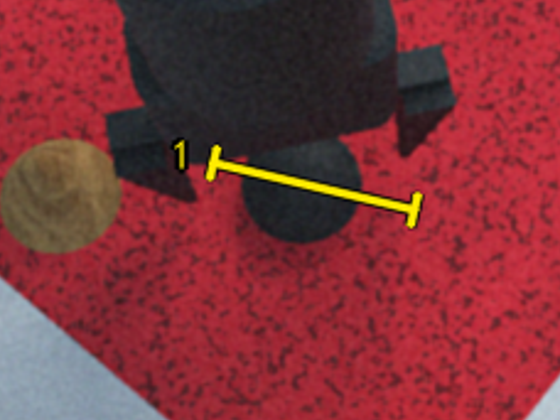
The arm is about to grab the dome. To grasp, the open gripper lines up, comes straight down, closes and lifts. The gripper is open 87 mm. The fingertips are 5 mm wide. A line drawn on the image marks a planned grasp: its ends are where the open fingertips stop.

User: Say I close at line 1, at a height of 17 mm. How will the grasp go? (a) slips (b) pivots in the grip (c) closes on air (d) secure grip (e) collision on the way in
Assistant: a
